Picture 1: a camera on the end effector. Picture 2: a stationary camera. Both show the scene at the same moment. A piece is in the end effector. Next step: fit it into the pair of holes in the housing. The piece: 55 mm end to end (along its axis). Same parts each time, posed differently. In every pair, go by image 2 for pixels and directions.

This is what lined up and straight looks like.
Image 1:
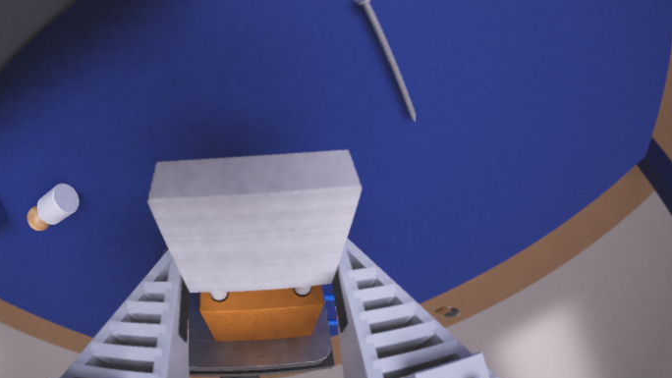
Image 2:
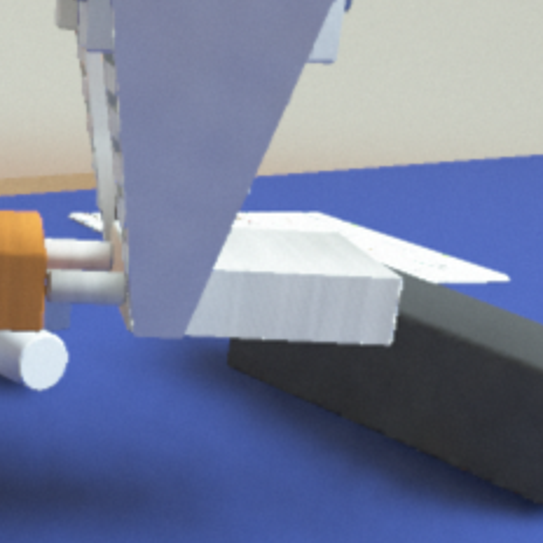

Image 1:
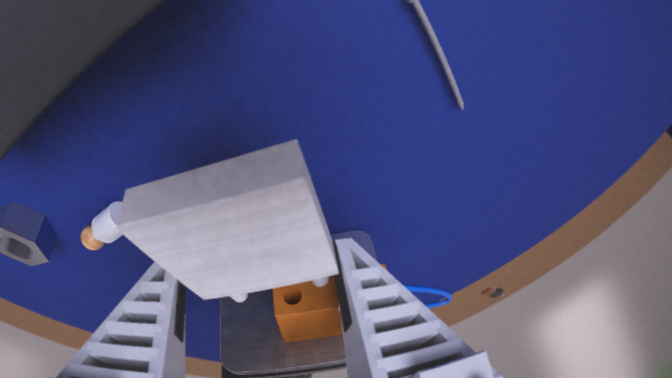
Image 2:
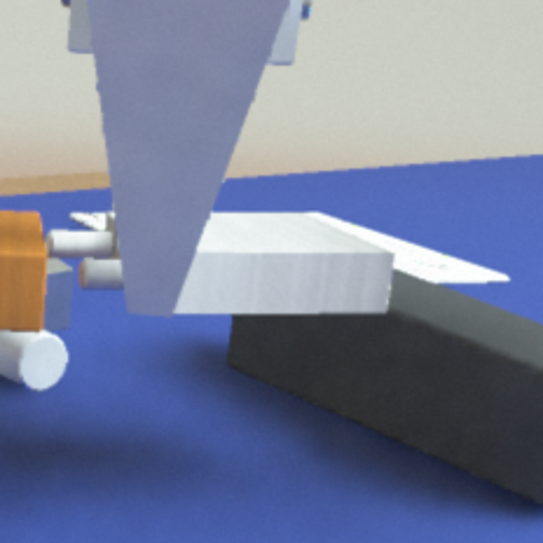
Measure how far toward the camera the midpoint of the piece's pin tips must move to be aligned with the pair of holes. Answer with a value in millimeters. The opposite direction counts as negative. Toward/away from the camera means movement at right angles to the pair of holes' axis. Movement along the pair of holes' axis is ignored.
17.0

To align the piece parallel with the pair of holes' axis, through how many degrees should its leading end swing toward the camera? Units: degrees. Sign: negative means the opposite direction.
-10

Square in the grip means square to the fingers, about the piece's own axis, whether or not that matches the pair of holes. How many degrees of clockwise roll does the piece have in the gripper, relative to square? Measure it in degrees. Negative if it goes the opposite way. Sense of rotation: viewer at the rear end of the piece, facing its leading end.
0
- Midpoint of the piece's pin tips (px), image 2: (63, 259)
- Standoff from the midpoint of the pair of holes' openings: 4.8 mm

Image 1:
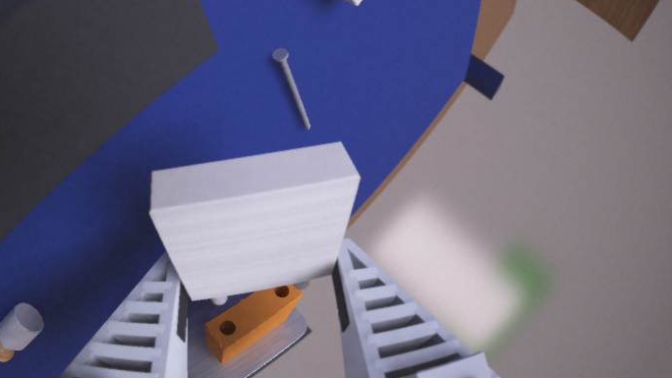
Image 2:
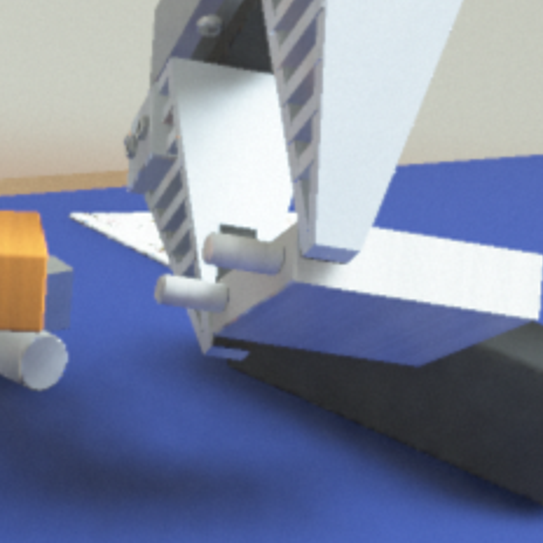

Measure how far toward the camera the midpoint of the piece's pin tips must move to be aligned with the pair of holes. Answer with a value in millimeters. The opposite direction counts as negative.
1.9

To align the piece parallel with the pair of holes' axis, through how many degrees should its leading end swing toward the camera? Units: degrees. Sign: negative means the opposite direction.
-7

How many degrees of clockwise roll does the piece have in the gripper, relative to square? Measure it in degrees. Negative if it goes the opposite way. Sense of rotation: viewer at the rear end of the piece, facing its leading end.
-8
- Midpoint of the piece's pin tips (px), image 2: (180, 269)
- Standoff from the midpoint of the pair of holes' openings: 24.3 mm

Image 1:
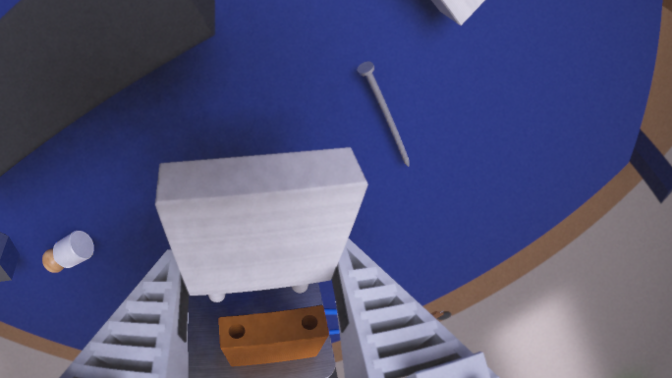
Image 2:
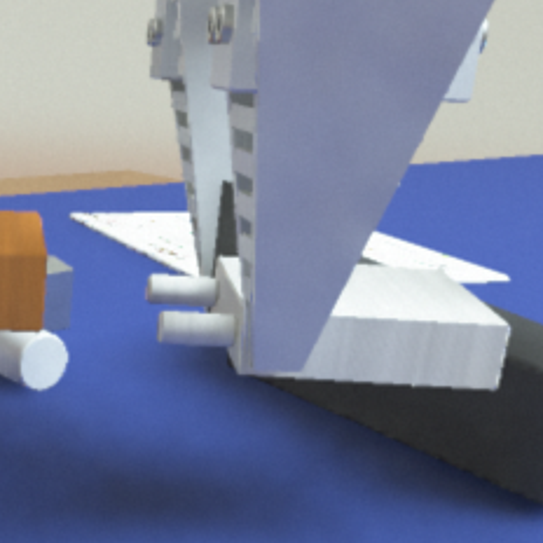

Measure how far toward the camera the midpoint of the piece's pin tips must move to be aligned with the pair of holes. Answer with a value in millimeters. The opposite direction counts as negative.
5.4

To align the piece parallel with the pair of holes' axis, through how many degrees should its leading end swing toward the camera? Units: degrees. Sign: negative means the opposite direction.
2

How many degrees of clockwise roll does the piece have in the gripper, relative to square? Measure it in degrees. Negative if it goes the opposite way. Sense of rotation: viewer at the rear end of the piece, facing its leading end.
-4
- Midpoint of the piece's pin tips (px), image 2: (152, 306)
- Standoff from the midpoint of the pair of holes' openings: 20.4 mm

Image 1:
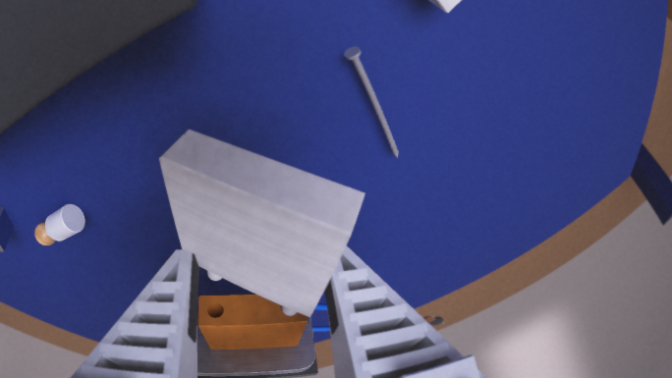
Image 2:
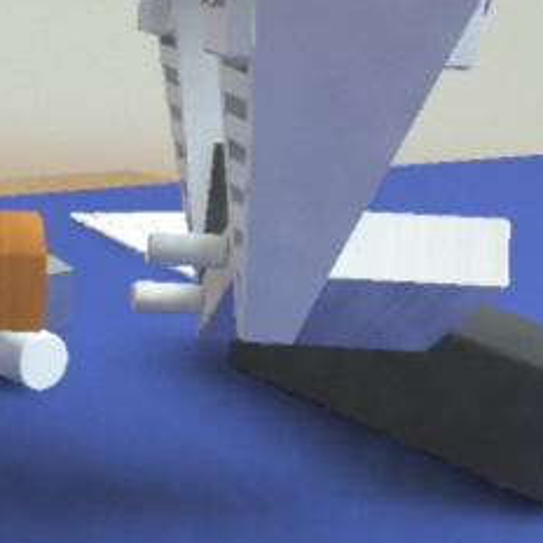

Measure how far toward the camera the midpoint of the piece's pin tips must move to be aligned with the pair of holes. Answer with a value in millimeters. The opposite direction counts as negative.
-0.2

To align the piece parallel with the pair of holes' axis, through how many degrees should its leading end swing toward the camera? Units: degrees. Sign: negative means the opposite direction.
2

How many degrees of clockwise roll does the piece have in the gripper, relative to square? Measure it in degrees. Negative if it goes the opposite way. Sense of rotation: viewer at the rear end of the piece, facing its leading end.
30
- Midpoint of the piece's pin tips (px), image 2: (138, 273)
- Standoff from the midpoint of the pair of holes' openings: 16.9 mm

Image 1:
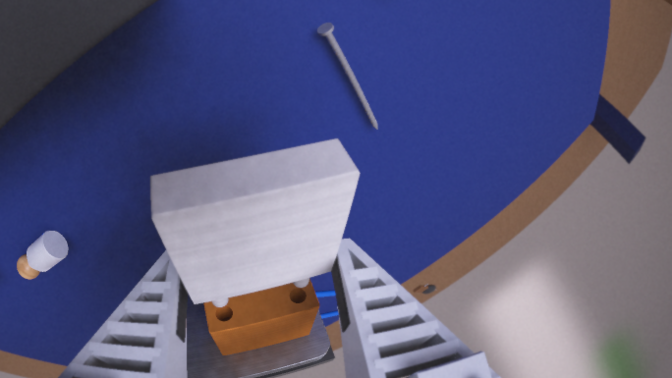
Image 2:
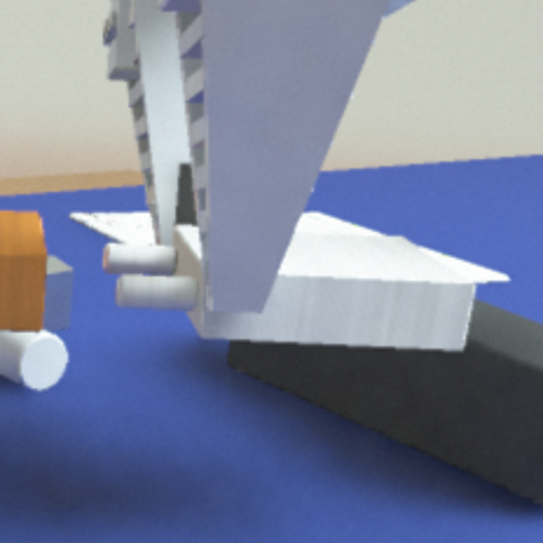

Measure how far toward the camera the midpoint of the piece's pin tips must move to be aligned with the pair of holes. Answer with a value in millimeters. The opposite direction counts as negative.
-0.1

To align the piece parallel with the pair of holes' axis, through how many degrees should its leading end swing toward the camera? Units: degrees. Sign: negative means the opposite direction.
0

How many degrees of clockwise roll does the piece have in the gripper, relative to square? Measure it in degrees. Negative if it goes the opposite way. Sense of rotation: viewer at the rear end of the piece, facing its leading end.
-11
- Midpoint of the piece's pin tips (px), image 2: (110, 273)
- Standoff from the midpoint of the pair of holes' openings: 12.1 mm
